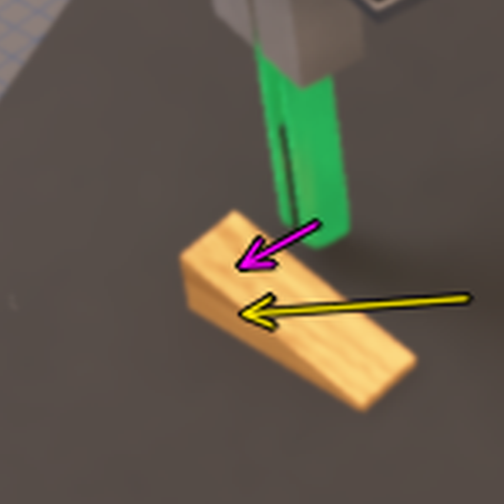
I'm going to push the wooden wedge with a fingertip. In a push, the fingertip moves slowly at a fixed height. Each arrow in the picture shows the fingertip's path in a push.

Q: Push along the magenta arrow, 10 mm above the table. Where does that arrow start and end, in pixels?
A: From [316, 224] to [242, 265]

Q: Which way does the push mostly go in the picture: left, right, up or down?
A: left

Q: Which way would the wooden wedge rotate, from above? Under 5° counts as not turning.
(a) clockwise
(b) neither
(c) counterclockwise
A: c
